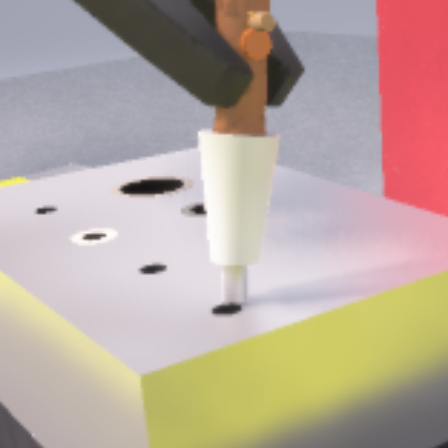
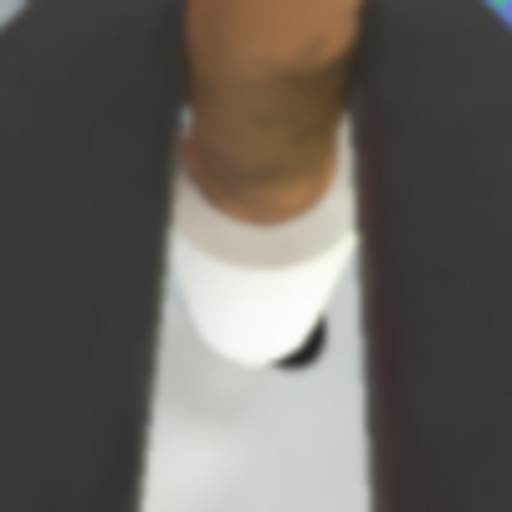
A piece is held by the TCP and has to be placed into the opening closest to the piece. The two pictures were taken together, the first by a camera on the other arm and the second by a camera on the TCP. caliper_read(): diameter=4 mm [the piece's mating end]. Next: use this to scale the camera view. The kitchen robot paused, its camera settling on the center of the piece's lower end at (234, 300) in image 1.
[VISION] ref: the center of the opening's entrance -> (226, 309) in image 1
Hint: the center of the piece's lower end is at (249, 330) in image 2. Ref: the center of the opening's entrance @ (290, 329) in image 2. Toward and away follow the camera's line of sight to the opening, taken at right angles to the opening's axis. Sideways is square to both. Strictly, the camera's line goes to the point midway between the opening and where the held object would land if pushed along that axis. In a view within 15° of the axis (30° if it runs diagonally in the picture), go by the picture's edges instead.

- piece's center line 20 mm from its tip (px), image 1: (238, 167)
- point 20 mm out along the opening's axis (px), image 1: (213, 179)
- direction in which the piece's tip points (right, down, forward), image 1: [-0.05, 0.98, 0.18]
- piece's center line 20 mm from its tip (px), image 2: (259, 189)
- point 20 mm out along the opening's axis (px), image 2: (374, 196)
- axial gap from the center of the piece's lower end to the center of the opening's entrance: 0.5 mm
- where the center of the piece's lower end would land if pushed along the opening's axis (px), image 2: (248, 332)
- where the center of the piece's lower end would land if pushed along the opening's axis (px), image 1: (234, 303)
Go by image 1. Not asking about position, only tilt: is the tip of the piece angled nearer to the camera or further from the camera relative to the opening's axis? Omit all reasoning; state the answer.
nearer
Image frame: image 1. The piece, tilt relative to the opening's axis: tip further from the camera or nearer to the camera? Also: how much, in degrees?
nearer, 7°
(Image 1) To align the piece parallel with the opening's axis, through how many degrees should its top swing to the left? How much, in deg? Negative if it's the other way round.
7
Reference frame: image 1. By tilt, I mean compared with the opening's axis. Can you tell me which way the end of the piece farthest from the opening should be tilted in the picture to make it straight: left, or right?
Left
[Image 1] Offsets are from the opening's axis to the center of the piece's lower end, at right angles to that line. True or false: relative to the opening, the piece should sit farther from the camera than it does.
False
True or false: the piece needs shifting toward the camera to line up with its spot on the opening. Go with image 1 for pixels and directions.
True
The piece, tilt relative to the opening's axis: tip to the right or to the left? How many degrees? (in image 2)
right, 9°
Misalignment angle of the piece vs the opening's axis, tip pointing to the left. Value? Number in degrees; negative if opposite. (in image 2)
-9
